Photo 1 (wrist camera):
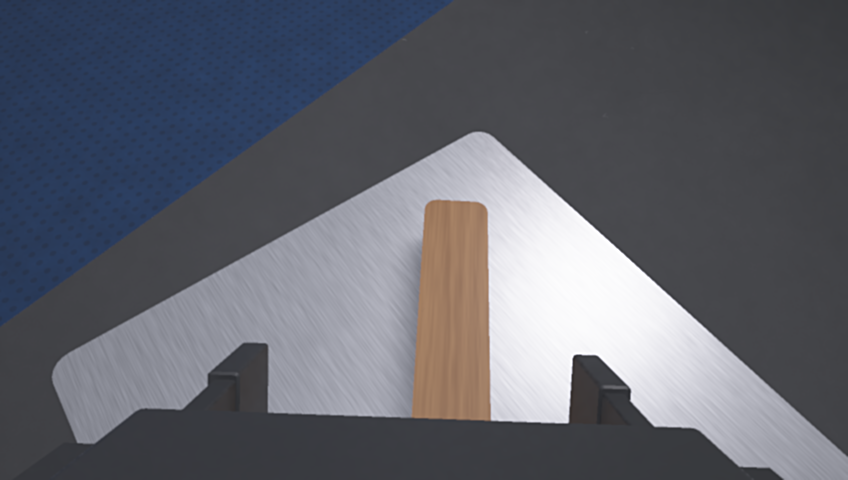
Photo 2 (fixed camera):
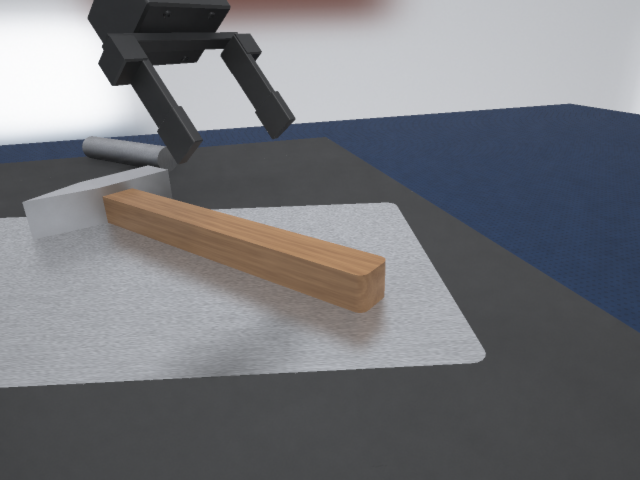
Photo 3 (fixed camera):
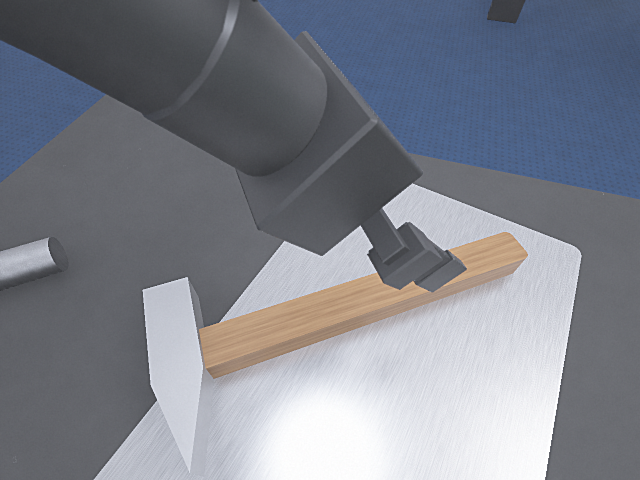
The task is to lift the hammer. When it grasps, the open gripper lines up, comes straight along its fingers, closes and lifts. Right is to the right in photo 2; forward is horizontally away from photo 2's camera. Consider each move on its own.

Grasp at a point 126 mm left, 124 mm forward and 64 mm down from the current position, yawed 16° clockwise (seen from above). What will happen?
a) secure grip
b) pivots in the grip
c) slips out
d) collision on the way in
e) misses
c

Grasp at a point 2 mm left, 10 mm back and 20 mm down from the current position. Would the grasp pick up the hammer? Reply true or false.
false

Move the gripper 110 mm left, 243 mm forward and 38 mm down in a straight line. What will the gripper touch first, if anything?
Nothing

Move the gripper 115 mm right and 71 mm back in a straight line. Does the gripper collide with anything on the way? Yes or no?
No
